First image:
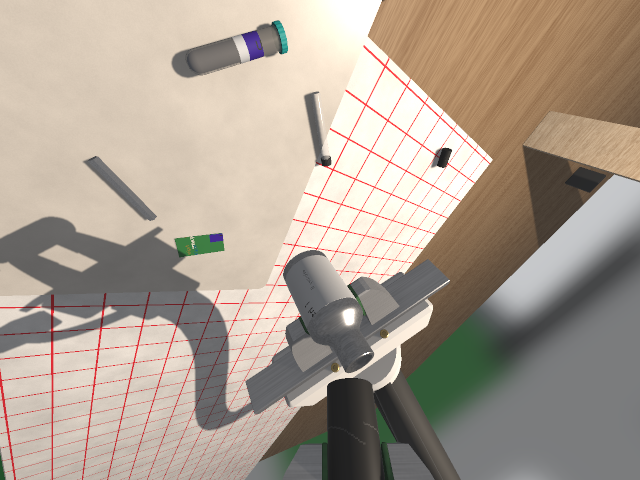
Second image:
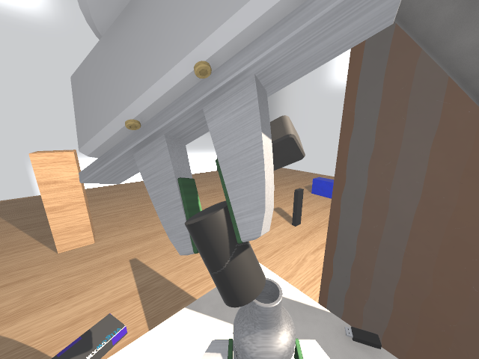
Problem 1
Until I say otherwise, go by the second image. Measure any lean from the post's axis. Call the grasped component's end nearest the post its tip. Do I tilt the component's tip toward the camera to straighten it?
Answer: No.

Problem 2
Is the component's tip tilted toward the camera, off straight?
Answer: Yes.

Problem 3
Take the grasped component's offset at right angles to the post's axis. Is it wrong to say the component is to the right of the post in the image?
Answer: Yes

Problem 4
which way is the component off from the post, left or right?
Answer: left

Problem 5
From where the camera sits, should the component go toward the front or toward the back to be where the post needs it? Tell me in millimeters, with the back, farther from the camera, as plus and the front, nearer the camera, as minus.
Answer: +2.6 mm

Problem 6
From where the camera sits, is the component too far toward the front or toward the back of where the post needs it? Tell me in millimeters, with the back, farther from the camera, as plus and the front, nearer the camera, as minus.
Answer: -2.6 mm

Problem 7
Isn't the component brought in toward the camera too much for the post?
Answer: Yes

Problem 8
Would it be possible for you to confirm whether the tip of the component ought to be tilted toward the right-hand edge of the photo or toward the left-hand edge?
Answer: It ought to be tilted toward the left-hand edge.
